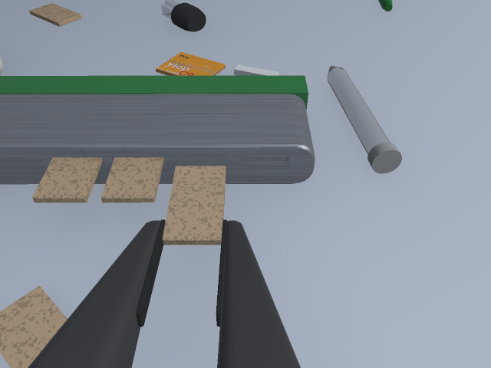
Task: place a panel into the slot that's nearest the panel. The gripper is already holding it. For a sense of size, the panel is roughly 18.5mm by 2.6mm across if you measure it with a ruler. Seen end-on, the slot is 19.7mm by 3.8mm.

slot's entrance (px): (200, 161)
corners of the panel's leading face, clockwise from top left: (175, 165), (225, 165), (226, 170), (176, 170)
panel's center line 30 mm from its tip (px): (193, 229)
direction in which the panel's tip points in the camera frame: [0.00, -0.68, 0.73]
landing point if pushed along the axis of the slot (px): (202, 156)
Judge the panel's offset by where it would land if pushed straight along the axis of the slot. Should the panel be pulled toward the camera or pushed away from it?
pushed
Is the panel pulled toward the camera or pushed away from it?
pulled
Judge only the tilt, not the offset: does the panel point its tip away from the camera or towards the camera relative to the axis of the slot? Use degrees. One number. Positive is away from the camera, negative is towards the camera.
0.0
